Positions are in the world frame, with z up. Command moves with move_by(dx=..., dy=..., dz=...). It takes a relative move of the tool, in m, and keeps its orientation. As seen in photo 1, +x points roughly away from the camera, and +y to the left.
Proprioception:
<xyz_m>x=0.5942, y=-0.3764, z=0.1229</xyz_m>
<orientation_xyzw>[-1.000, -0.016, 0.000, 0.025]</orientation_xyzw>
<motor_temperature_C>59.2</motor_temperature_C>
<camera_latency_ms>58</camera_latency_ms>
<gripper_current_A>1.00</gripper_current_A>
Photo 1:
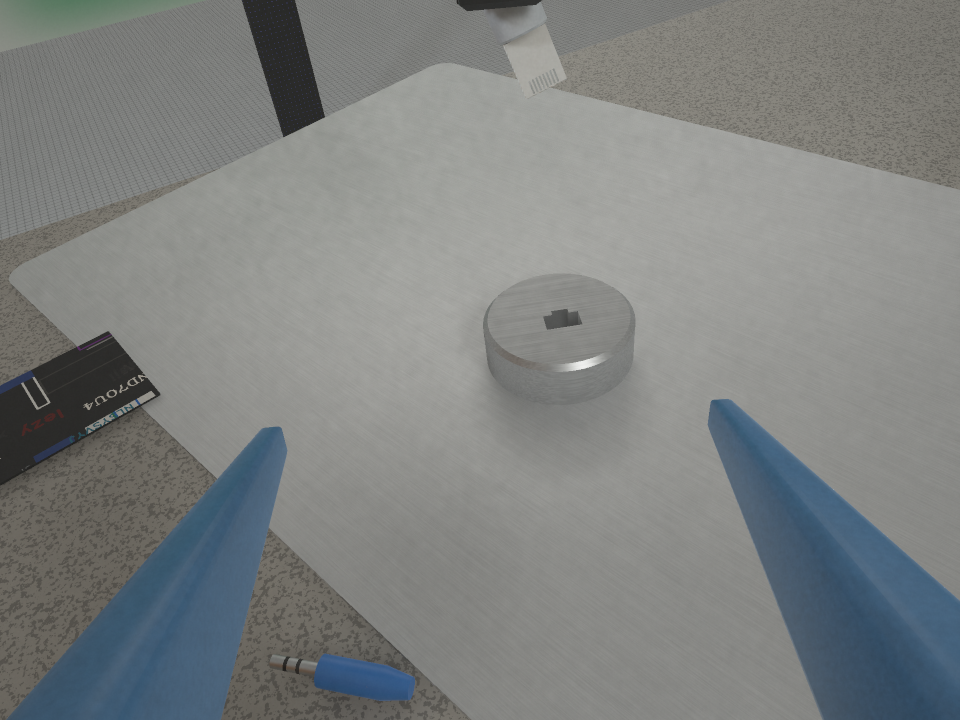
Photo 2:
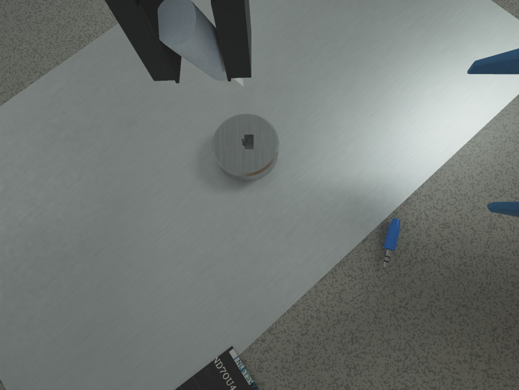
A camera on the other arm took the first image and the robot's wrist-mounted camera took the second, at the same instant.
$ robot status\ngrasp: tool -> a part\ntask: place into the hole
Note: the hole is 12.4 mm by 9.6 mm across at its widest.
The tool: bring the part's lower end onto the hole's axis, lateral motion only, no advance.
move_by(dx=0.0002, dy=-0.0028, dz=0.0000)
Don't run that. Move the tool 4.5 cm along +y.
move_by(dx=0.0000, dy=0.0450, dz=0.0000)
